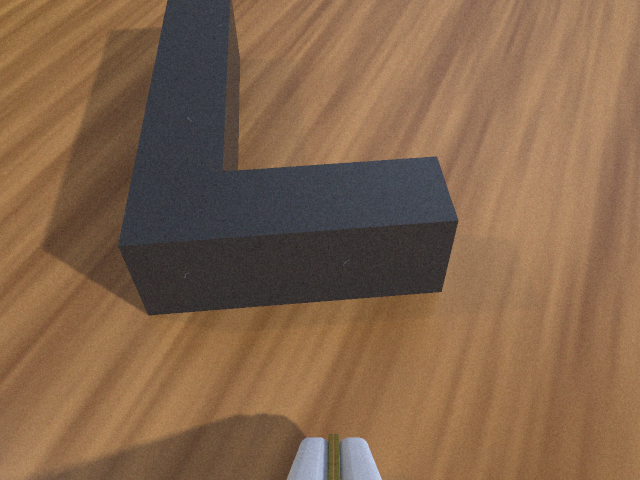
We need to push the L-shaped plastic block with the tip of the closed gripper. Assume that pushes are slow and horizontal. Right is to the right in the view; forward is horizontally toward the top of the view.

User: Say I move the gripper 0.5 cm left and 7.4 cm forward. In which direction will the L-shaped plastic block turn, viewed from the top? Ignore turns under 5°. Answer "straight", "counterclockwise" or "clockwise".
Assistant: counterclockwise

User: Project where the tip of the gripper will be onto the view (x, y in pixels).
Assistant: (312, 192)

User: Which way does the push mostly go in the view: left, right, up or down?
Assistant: up

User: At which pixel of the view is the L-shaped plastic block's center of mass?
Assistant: (233, 154)

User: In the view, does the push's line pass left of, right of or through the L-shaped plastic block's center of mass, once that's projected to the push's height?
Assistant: Right of it

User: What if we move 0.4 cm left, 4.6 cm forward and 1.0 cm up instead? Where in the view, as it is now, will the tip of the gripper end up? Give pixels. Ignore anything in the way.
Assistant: (314, 245)
